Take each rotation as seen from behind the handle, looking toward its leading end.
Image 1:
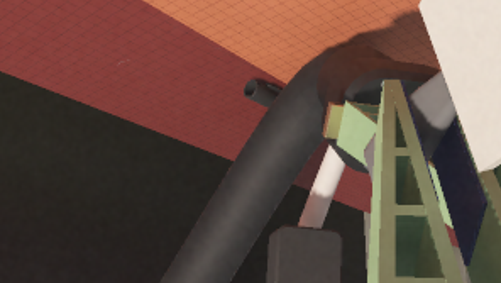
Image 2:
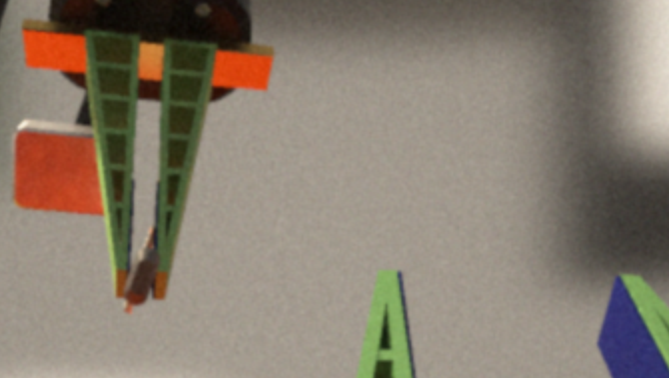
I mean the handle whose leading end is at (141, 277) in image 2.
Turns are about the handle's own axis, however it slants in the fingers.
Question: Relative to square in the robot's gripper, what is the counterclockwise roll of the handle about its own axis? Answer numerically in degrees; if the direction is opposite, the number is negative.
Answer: 16
